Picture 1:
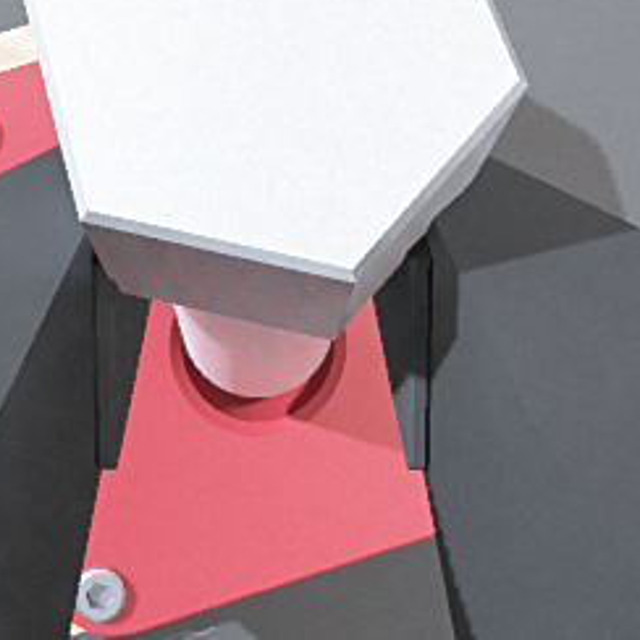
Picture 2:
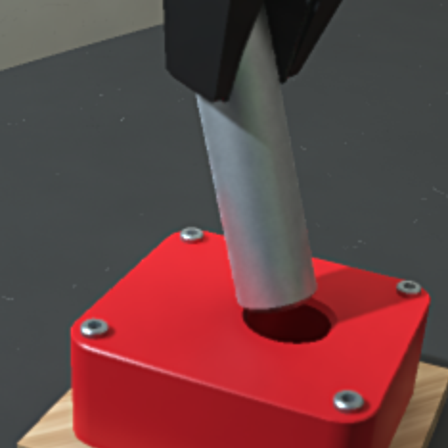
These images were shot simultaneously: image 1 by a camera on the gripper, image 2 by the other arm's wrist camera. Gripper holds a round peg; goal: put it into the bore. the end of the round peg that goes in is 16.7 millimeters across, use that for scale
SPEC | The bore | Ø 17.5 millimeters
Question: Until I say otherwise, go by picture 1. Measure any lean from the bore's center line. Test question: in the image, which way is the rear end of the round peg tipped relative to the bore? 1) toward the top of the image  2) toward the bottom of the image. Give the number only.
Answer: 1

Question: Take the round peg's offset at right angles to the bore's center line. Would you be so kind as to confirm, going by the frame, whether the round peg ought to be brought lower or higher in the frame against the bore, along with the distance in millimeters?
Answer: Lower, 3 mm

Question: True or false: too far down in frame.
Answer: False

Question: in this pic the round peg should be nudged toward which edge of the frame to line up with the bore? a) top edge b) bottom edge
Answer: b
